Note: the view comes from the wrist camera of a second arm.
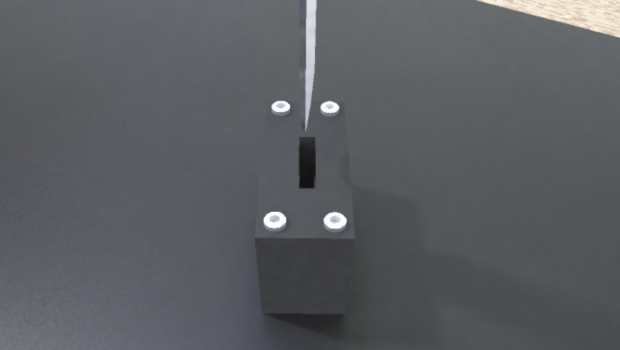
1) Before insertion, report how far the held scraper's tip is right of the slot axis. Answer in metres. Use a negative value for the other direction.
-0.0003

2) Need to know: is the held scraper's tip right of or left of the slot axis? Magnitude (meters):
left, 0.0003 m

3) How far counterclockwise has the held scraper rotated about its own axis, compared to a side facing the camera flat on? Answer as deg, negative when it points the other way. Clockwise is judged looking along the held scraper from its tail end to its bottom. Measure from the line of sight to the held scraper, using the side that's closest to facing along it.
-7

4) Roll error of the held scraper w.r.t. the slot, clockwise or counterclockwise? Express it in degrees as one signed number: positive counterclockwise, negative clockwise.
-7

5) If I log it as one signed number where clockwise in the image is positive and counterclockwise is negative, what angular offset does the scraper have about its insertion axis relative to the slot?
7°

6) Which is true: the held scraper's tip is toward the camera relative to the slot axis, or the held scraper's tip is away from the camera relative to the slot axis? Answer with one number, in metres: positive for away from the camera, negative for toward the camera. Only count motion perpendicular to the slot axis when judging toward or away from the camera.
0.0037

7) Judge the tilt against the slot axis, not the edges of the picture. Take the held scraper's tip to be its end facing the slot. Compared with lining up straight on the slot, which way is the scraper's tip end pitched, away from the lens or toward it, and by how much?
Away from the lens, 9°

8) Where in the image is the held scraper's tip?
(307, 116)

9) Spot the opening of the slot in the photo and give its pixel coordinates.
(307, 161)

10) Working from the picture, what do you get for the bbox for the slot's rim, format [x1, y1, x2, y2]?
[298, 136, 316, 188]

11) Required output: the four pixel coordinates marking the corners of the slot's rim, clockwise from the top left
(299, 136), (315, 137), (316, 188), (298, 188)

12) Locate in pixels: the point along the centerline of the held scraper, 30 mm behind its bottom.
(308, 25)

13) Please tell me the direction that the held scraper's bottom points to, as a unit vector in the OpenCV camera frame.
[-0.02, 0.50, 0.87]

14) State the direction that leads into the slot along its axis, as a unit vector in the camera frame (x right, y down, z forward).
[-0.02, 0.62, 0.78]

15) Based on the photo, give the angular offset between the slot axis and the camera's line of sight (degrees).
51°

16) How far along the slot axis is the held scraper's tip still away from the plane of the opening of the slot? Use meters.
0.0140 m

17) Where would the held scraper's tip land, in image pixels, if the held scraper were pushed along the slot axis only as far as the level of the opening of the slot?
(306, 154)
